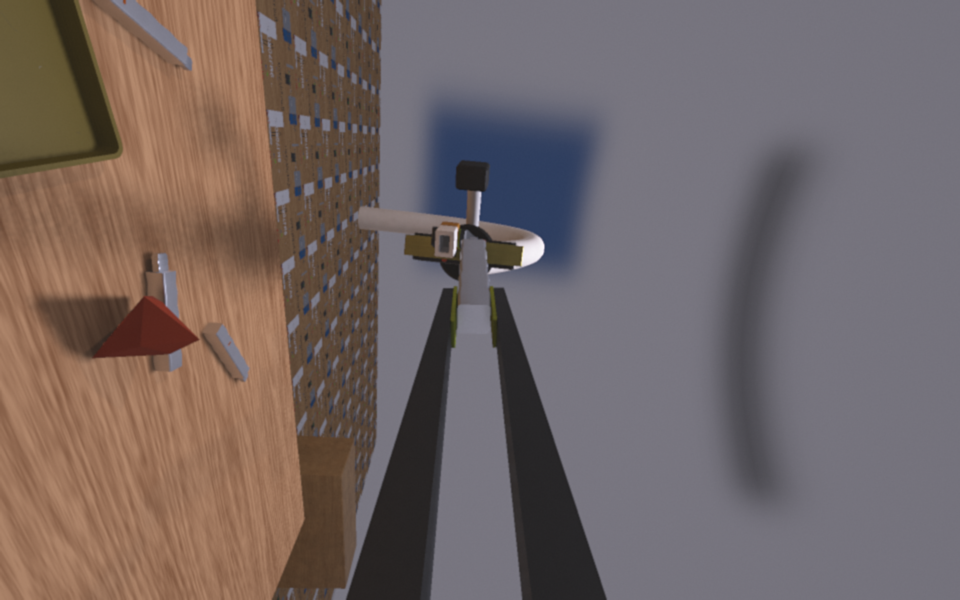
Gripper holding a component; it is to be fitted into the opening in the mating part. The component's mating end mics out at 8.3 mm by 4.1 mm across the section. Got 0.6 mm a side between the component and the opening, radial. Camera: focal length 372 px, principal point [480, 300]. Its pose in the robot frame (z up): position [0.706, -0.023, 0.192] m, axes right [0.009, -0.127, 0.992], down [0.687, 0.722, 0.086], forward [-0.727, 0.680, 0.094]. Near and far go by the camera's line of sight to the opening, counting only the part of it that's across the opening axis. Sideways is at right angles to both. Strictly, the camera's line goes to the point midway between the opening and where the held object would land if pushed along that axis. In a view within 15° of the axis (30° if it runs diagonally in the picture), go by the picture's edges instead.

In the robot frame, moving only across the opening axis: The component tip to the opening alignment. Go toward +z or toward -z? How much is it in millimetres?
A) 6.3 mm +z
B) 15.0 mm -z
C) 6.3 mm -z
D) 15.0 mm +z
B
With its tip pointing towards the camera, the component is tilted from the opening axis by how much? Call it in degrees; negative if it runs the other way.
1.6
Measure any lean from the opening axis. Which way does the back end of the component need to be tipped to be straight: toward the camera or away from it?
The back end needs to be tipped toward the camera.
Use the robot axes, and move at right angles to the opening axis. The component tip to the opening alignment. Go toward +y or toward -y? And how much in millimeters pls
+y, 2.9 mm
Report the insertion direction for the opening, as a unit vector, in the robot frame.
[-0.94, 0.33, 0.11]
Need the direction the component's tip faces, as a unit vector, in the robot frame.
[-0.96, 0.28, 0.03]
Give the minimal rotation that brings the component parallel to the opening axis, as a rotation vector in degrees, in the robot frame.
[1, 5, -3]
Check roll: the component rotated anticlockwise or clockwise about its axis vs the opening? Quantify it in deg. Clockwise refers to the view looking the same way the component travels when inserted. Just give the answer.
Anticlockwise, 2.5 degrees
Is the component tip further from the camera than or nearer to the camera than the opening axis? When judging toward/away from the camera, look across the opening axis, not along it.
Nearer
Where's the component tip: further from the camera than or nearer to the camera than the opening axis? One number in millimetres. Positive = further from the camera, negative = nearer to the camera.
-6.8
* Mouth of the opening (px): [444, 244]
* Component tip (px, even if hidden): [473, 243]
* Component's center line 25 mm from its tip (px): [473, 260]
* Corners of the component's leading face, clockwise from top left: [470, 237], [476, 237], [475, 249], [469, 249]
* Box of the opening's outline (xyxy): [439, 235, 449, 253]
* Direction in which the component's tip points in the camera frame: [-0.02, -0.46, 0.89]
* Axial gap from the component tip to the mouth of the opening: 0.4 mm
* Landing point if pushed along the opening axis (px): [473, 243]
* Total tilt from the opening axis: 5.8 degrees
